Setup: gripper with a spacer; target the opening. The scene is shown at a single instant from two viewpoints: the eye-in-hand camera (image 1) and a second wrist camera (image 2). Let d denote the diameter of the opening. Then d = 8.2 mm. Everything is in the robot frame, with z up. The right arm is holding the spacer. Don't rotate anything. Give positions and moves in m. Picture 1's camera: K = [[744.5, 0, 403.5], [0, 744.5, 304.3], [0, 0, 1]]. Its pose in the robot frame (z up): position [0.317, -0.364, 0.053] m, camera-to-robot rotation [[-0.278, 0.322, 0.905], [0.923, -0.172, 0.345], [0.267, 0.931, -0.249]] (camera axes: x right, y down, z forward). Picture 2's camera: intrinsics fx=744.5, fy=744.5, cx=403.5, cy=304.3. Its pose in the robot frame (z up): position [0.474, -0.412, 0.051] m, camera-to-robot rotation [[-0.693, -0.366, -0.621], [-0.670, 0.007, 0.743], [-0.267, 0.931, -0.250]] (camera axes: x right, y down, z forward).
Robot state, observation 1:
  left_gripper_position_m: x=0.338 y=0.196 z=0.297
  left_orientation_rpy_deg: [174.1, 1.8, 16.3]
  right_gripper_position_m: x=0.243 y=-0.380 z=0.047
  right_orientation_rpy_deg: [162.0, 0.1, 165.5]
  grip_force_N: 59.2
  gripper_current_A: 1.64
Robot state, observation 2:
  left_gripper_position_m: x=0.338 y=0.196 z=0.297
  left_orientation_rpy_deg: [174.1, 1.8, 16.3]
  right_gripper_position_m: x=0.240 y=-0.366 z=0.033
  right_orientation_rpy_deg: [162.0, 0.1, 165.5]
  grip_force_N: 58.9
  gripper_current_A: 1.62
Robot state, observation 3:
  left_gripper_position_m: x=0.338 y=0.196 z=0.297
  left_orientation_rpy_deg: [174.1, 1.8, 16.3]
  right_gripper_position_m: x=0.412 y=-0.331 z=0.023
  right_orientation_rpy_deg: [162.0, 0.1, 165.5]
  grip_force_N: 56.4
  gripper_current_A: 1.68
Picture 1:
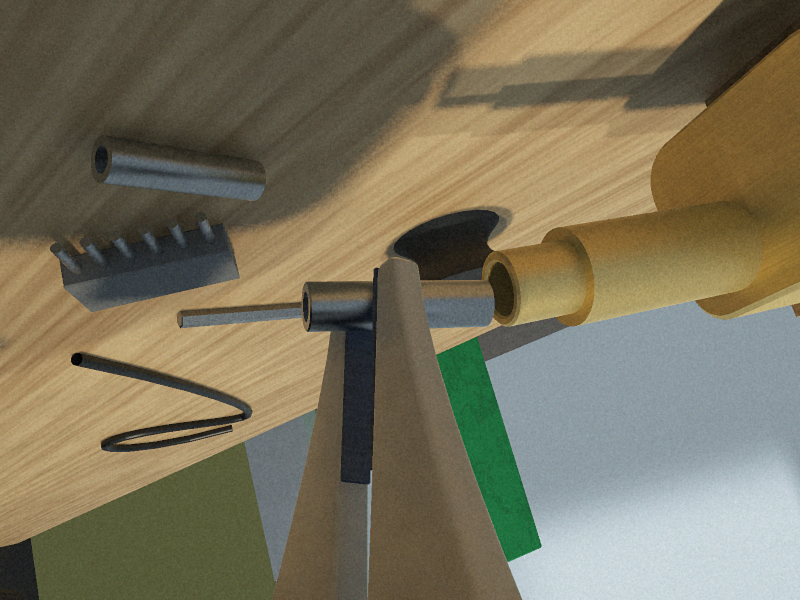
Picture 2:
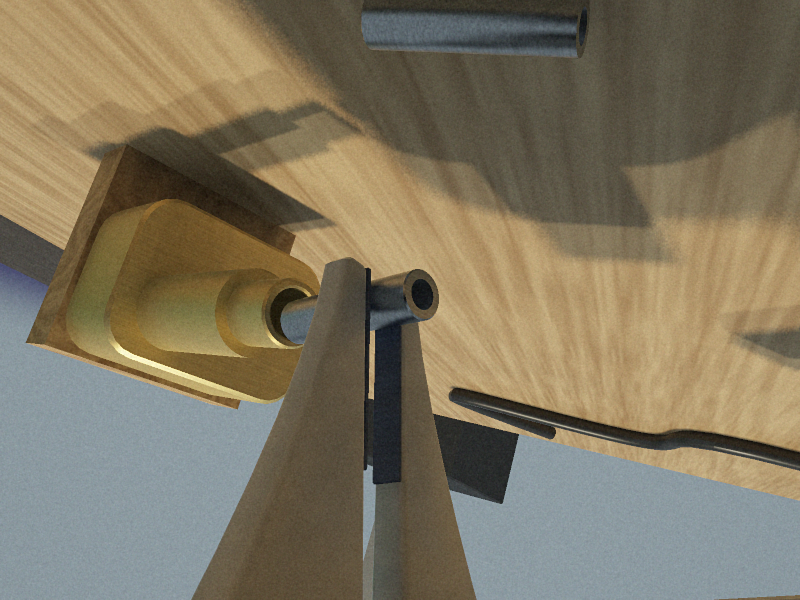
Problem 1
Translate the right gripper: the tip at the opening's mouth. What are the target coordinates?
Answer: x=0.412 y=-0.328 z=0.021

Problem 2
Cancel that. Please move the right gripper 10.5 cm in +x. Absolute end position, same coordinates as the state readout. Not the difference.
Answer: x=0.517 y=-0.331 z=0.023

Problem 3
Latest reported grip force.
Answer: 56.4 N
